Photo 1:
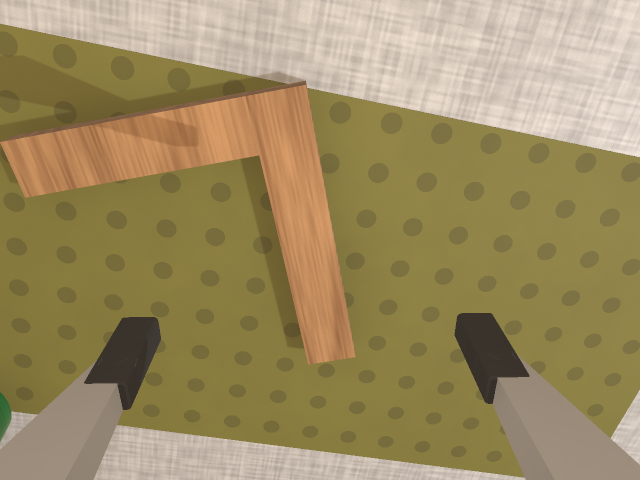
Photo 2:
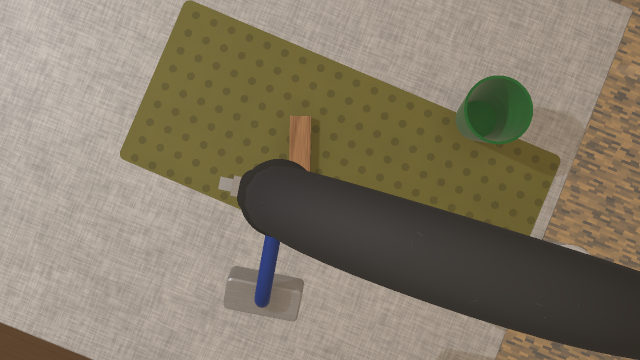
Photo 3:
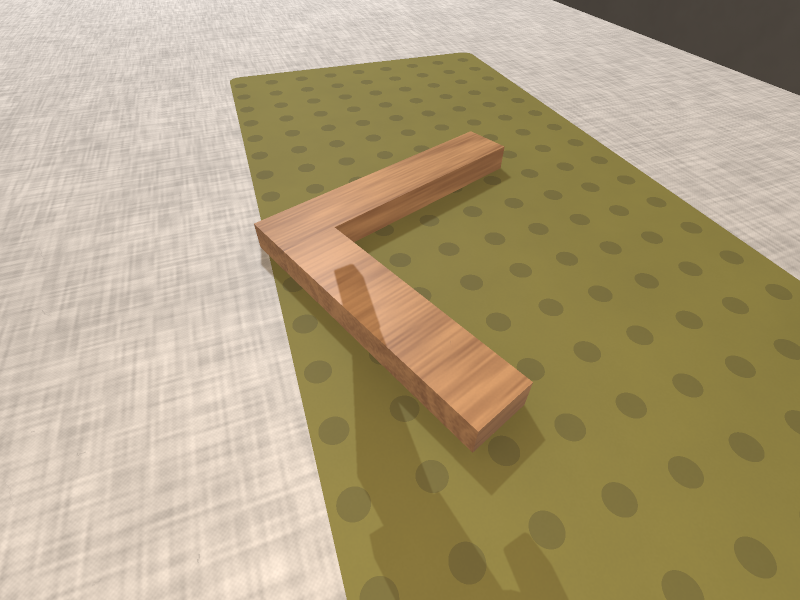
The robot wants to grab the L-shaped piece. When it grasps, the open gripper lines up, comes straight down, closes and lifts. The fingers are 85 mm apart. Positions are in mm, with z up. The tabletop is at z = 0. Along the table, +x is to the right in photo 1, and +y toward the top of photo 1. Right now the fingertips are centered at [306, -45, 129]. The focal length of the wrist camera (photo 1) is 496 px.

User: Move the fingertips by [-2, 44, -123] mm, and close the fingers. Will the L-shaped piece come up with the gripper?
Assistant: No
